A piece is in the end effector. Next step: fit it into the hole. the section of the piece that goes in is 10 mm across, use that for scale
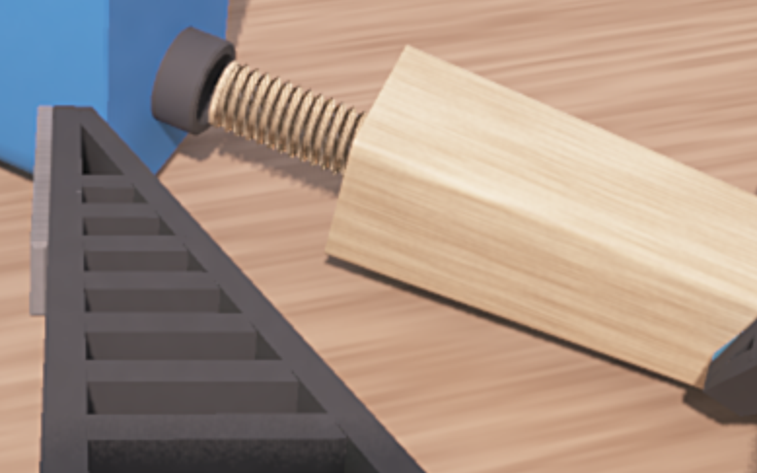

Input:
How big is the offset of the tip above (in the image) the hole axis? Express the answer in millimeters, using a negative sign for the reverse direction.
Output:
0.0

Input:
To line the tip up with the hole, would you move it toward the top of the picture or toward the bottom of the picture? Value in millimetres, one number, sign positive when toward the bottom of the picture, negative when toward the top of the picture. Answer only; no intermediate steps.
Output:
0.0

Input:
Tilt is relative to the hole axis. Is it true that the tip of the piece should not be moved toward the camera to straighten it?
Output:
Yes

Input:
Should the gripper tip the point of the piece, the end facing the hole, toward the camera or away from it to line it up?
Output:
Away from it

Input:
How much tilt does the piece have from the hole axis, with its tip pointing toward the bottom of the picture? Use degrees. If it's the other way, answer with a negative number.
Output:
0
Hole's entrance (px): (214, 89)
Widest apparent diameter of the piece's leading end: 69 px
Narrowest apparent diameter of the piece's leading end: 15 px
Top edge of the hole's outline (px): (228, 53)
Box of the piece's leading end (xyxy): [208, 60, 236, 124]
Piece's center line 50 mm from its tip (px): (567, 228)
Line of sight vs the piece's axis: 78°
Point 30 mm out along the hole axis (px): (414, 168)
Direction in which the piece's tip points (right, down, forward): [-0.91, -0.36, 0.21]
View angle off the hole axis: 72°
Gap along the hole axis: 1.2 mm
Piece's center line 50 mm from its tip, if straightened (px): (566, 228)
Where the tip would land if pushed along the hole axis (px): (214, 89)
